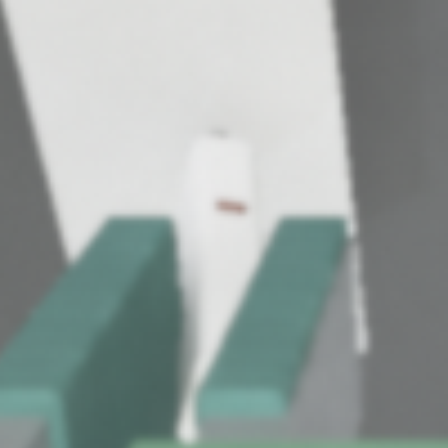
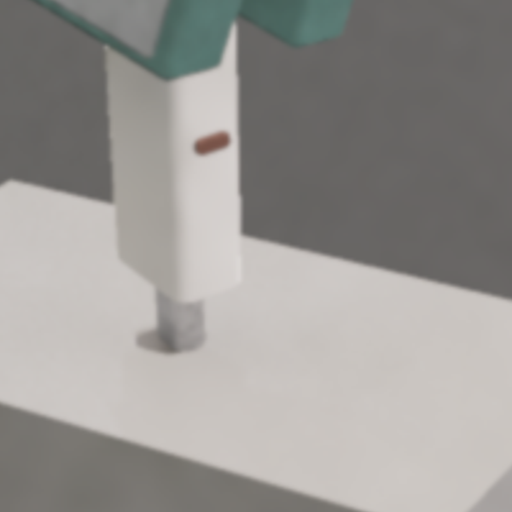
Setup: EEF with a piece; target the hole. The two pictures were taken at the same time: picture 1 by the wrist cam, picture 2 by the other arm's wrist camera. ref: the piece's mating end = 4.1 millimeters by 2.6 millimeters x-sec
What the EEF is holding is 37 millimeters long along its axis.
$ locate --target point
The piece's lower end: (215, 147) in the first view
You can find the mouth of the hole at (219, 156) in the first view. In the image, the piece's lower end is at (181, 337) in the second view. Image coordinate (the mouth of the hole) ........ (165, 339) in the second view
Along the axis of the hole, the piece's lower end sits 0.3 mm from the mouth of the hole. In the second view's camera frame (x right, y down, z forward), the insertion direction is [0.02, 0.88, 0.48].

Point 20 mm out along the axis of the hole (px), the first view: (227, 295)
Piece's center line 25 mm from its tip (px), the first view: (221, 304)
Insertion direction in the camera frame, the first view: [-0.20, -0.60, 0.78]
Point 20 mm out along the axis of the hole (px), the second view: (132, 79)
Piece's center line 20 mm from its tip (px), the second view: (171, 83)
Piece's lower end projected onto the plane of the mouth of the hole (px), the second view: (181, 341)
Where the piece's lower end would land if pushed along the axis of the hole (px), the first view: (215, 145)
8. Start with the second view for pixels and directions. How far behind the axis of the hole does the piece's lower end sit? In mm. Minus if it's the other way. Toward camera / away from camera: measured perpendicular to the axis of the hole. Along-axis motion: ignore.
-0.7
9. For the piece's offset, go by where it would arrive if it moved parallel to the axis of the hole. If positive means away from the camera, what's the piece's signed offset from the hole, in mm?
-0.7 mm
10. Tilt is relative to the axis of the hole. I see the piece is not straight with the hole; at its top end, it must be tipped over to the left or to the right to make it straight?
It must be tipped to the left.
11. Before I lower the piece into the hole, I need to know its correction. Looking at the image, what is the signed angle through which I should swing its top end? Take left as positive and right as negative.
4°
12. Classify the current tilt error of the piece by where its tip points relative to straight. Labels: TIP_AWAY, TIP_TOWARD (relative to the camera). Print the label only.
TIP_AWAY
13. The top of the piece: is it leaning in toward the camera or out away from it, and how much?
In toward the camera, 4 degrees
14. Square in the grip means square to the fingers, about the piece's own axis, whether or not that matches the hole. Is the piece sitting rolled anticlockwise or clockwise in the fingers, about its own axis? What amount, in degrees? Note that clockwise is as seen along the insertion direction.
Clockwise, 18°
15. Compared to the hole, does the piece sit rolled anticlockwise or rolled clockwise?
Clockwise
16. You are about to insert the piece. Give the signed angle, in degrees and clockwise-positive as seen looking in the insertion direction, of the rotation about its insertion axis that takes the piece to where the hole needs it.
-20°
